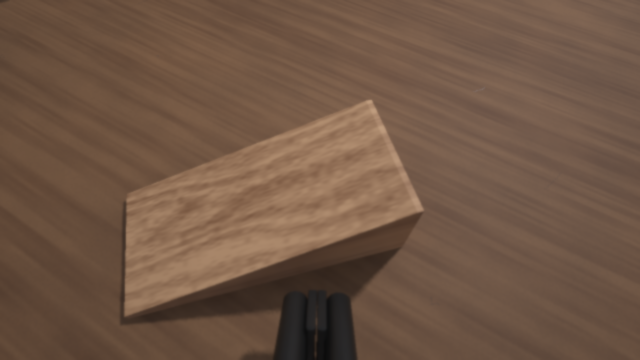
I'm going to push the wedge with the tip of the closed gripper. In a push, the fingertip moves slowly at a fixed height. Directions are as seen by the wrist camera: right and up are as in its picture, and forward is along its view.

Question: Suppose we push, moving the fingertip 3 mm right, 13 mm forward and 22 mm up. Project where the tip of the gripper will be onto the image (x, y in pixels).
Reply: (325, 232)

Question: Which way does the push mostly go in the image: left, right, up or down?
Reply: up

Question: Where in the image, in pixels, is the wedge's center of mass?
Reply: (294, 201)

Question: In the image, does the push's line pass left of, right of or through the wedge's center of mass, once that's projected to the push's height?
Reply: Right of it

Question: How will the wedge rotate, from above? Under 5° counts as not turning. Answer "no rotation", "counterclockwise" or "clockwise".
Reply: counterclockwise
